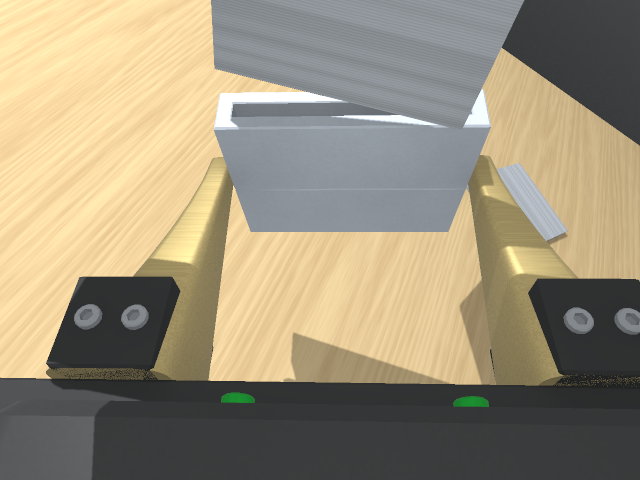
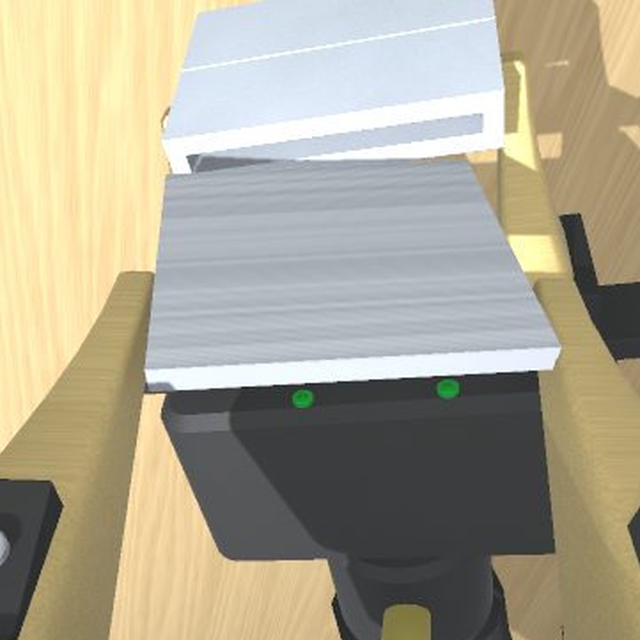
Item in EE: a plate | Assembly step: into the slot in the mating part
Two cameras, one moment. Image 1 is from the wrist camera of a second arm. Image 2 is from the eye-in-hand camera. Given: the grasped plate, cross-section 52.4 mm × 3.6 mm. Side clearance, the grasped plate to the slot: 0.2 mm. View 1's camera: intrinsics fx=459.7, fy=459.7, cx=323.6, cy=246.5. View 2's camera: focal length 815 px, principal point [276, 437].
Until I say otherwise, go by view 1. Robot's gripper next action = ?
Swing the plate's back end 10 deg left and 9 deg closer to the camera, pivoting on its leading end. Twist it 11 deg counterclockwise, as seen from its back end. Shift the plate 2 mm right and 2 mm farther from the camera. Then slide it straight in.
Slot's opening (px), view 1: [350, 108]
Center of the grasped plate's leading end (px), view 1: [339, 95]
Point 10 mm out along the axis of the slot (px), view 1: [351, 71]
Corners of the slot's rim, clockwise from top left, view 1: [233, 103], [470, 100], [472, 113], [231, 116]
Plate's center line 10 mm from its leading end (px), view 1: [348, 50]
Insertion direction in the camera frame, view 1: [0.04, 0.46, 0.89]
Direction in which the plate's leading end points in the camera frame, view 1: [-0.14, 0.59, 0.79]
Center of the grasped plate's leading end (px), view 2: [316, 175]
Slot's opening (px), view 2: [329, 145]
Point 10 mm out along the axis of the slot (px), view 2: [326, 181]
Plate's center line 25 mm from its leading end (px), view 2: [330, 249]
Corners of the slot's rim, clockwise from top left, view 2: [185, 156], [482, 113], [483, 134], [191, 174]
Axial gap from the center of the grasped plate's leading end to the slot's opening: 6 mm
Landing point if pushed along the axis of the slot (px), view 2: [318, 156]
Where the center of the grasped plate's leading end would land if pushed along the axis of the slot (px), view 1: [339, 114]
